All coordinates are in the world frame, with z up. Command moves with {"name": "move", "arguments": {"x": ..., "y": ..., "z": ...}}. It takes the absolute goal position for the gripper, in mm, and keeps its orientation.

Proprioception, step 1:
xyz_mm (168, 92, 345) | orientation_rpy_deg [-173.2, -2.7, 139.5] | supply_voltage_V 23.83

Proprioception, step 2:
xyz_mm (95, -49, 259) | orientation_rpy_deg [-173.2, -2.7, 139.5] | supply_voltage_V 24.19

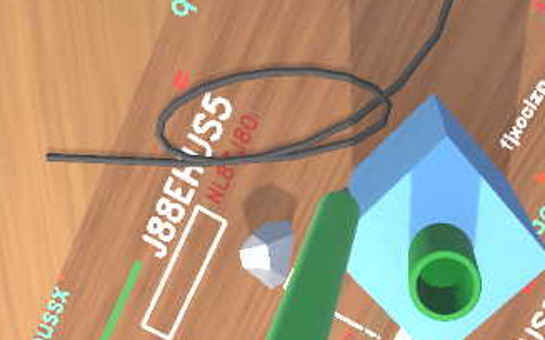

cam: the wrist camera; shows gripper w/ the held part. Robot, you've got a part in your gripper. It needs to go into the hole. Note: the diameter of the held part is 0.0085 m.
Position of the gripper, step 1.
(168, 92, 345)

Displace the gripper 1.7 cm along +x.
{"name": "move", "arguments": {"x": 112, "y": -49, "z": 259}}
